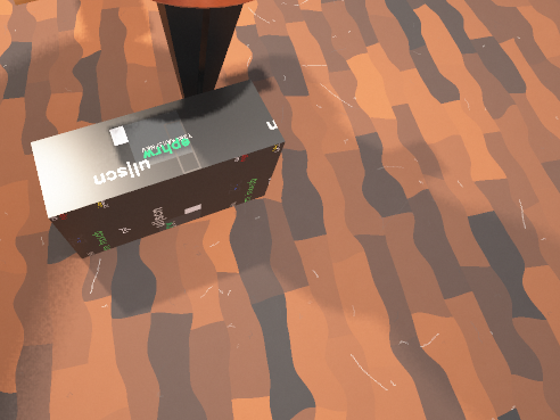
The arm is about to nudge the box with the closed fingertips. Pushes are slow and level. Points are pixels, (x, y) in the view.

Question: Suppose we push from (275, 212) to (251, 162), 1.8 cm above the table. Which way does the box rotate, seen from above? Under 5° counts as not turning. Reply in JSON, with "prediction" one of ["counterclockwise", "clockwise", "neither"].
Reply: {"prediction": "counterclockwise"}
